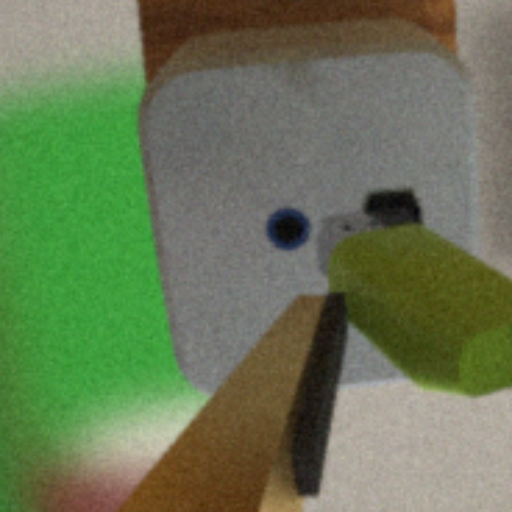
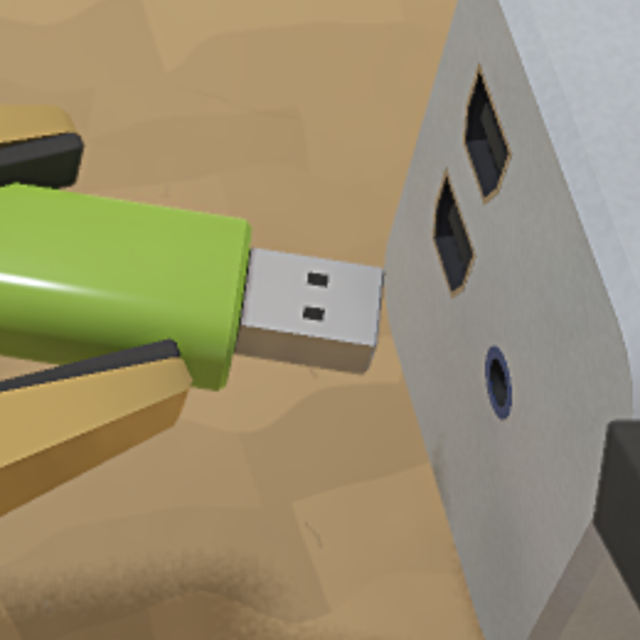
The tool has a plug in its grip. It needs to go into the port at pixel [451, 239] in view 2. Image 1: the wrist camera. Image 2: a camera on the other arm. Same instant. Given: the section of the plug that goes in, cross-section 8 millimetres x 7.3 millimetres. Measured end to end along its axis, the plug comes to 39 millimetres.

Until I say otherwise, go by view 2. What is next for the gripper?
Tilt the plug's rear end 16° down in the image and 10° closer to the camera, pivoting on its tip. Roll it 2° counterclockwise, as seen from its rear end. Move the plug 7.0 mm up in the image and 3.3 mm farther from the camera. Then push it straight in.
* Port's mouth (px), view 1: (392, 218)
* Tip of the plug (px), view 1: (343, 239)
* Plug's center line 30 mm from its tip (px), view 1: (454, 323)
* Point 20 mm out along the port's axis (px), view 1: (411, 270)
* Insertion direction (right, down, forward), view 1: [-0.20, -0.36, 0.91]
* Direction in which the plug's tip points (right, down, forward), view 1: [-0.51, -0.32, 0.80]
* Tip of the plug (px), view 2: (374, 328)
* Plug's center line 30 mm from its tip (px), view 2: (38, 274)
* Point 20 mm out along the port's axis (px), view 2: (233, 267)
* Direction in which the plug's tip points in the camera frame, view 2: [0.98, 0.16, -0.10]
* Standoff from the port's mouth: 8.9 mm
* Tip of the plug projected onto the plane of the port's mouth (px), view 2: (472, 315)
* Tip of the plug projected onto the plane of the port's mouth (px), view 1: (339, 218)
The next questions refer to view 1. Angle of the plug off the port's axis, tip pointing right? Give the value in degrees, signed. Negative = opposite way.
-19
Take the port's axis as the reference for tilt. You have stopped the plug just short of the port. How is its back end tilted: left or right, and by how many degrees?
Right, 19°
